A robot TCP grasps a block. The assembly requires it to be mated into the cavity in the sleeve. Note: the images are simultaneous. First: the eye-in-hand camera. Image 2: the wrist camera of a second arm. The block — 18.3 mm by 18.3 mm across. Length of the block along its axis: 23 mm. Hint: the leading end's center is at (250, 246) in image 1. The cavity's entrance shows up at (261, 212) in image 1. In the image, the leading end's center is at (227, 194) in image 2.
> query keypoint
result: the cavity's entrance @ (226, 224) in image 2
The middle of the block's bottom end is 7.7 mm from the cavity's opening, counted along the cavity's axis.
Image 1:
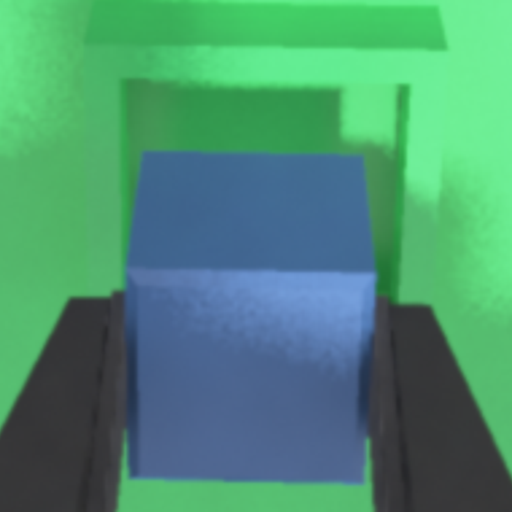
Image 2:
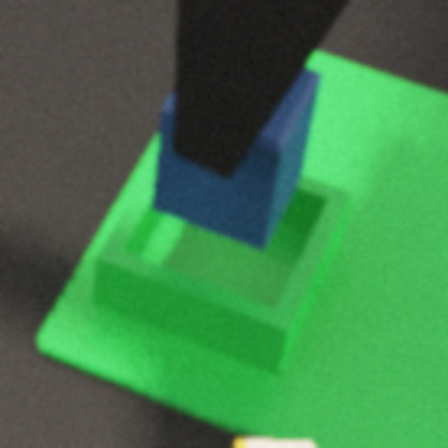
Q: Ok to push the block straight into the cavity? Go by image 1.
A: Yes. It's lined up and straight, so push it straight in.
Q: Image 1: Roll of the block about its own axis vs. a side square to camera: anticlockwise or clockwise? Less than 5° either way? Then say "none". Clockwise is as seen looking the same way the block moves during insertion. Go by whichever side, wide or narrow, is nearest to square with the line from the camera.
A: none
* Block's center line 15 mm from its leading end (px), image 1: (249, 331)
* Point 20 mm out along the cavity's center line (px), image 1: (260, 320)
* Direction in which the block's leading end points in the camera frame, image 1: [0.03, -0.43, 0.90]
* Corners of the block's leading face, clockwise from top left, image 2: (196, 142), (295, 177), (258, 249), (157, 211)
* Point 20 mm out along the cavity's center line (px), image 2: (240, 136)
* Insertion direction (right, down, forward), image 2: [0.00, 0.73, 0.68]
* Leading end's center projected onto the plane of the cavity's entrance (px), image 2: (221, 227)
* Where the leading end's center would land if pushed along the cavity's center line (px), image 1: (251, 207)
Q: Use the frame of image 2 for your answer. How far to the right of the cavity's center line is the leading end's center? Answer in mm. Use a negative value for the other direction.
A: -0.7
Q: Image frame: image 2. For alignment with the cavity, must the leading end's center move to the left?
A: No
